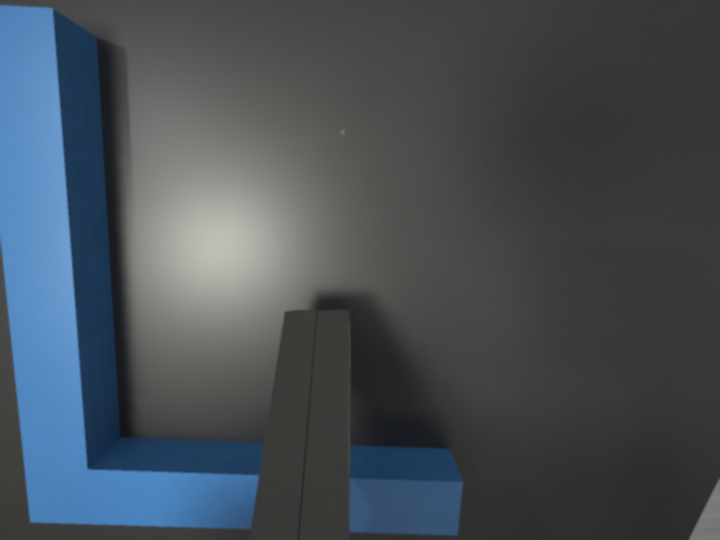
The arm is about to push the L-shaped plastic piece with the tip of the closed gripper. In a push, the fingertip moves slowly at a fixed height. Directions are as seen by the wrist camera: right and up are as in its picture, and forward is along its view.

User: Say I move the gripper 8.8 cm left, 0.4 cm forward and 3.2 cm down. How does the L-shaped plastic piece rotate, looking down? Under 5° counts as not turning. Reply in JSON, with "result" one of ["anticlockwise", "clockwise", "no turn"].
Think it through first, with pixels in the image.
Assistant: The push goes from [319, 322] to [5, 436].
In the image, it goes mostly left.
The center of mass is at [163, 377]. Projected to the push's height, it's at [159, 381].
The push's line passes through the center of mass.
Pushing left, through the center of mass, slides it with almost no turn.
Answer: {"result": "no turn"}
